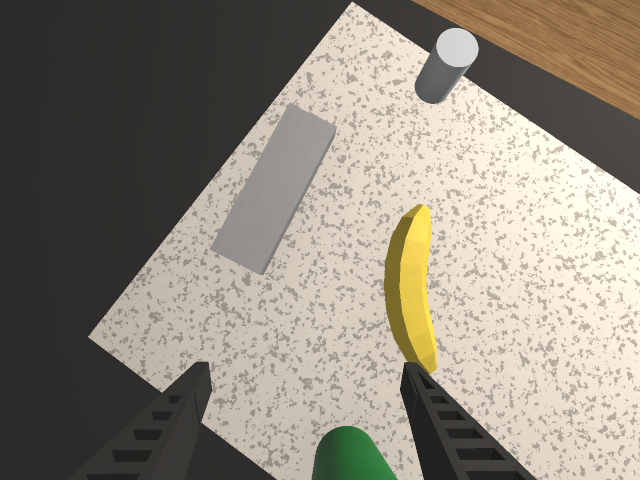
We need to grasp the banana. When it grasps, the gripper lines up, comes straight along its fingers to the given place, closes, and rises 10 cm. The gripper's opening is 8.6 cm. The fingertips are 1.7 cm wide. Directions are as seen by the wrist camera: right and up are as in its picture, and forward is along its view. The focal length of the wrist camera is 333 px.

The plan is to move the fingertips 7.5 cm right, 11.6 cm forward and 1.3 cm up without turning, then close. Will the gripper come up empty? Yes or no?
No
